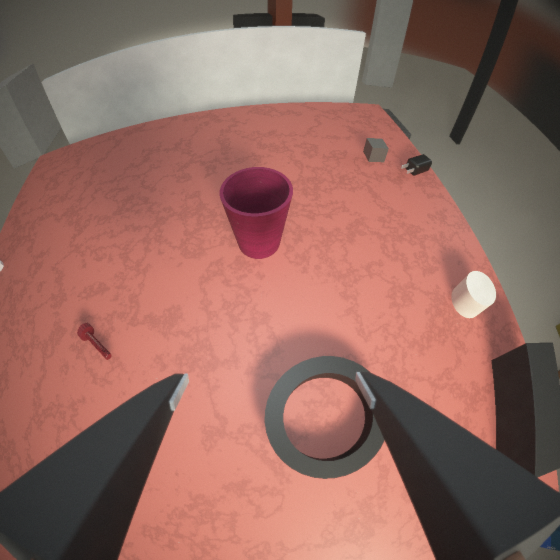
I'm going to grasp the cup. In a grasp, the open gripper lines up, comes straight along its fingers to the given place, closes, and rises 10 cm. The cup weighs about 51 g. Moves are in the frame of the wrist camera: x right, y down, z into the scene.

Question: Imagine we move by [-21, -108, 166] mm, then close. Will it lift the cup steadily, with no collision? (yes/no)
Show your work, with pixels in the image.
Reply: Open fingertips: [217, 227] and [297, 226]
Their height above the table: 27 mm
Way in: clear.
The fingers overlap it by 53 mm from their tips.
Width at the pads: 55 mm
Once gripped, the pads press on it about 10° from head-on.
Weight: about 51 g
Center of mass: [257, 219]
The pads can hold that.
Answer: yes

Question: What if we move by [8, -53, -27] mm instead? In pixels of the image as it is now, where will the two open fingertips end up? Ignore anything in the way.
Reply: [181, 273] and [391, 272]

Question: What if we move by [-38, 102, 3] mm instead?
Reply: [154, 503] and [282, 513]

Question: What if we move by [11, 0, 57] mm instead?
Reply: [228, 352] and [351, 350]

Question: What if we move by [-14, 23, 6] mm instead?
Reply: [171, 409] and [325, 411]
